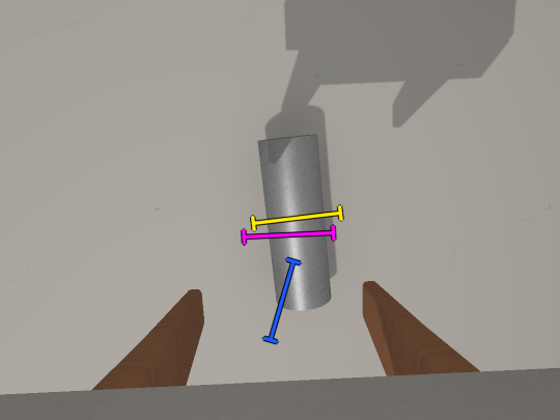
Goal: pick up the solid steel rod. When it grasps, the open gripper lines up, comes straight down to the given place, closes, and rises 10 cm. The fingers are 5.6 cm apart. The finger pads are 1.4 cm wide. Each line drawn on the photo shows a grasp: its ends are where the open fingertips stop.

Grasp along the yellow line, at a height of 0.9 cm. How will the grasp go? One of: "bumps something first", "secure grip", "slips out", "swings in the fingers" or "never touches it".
secure grip
